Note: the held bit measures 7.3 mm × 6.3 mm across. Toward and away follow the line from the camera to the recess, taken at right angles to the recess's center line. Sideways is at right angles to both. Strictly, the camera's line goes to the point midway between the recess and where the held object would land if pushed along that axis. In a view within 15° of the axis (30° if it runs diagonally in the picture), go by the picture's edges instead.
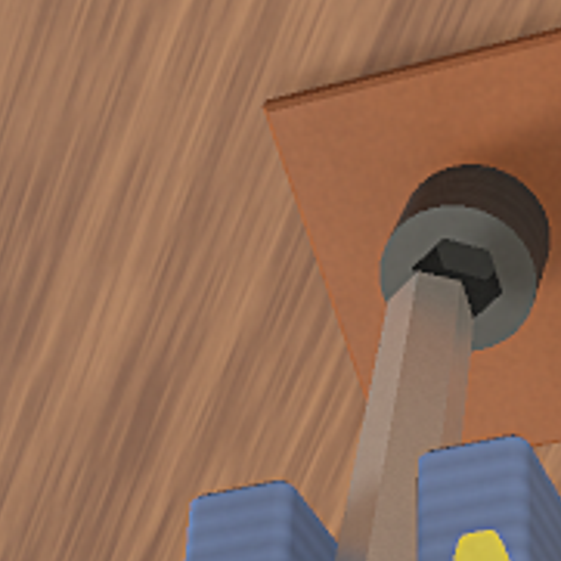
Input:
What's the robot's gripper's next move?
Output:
Swing the held bit's back end 5.3 degrees to the left and 4.5 degrees further from the camera, pivoting on its tip. Move the held bit 1.1 mm to the right and 1.8 mm nearer to the camera. Then push it straight in.
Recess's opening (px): (457, 280)
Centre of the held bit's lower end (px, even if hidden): (431, 308)
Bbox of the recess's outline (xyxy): [414, 239, 501, 320]
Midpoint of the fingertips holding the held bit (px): (405, 538)
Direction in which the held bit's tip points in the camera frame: [0.04, -0.38, 0.92]
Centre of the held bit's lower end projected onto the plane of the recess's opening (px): (438, 292)
